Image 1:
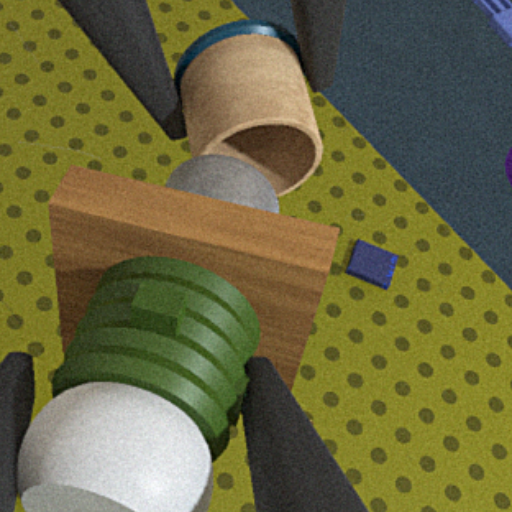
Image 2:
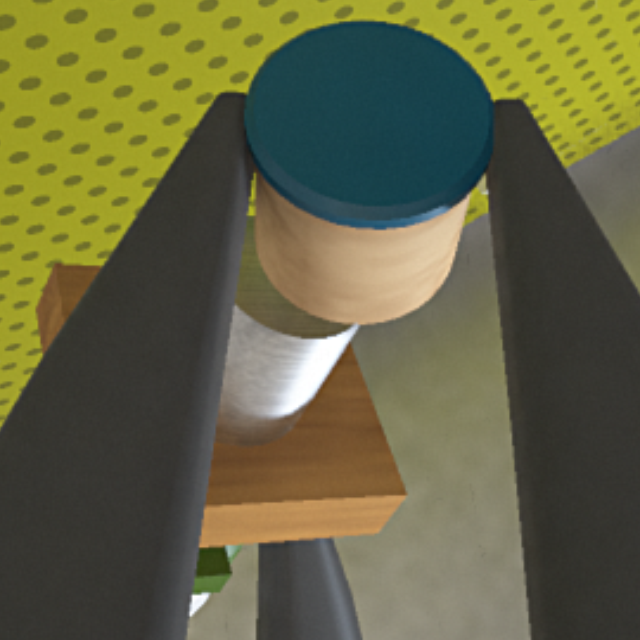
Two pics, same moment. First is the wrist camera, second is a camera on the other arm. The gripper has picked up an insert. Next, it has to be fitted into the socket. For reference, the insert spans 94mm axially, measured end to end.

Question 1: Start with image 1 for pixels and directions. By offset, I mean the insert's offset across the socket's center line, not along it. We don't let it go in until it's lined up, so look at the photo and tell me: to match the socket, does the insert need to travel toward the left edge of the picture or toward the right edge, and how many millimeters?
Toward the right edge, 10.8 mm

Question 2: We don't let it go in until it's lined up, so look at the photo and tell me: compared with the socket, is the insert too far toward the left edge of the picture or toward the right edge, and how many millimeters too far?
Toward the left edge, 10.8 mm

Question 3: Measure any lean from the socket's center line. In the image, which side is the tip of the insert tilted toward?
Right

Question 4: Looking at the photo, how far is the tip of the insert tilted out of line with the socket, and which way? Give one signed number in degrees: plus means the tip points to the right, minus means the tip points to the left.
21.2°

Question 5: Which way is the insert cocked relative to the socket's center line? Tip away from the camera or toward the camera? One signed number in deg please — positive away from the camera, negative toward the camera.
16.0

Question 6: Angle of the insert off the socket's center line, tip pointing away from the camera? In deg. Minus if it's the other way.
16.0
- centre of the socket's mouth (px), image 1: x=258, y=164
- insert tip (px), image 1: x=222, y=199
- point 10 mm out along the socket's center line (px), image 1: x=265, y=195
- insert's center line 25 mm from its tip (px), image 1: x=195, y=268
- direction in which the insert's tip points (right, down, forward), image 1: [0.33, -0.75, 0.57]
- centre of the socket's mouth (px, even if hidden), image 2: x=355, y=235
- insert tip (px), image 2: x=289, y=274
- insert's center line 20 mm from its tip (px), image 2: x=246, y=348
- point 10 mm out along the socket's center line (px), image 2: x=351, y=265
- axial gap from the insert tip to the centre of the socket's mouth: 9.6 mm
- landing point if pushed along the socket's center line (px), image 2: x=290, y=244
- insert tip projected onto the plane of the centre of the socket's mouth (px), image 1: x=216, y=169

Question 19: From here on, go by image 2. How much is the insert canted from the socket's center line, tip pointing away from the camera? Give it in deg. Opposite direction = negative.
17.6

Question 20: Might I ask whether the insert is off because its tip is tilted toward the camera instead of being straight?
No
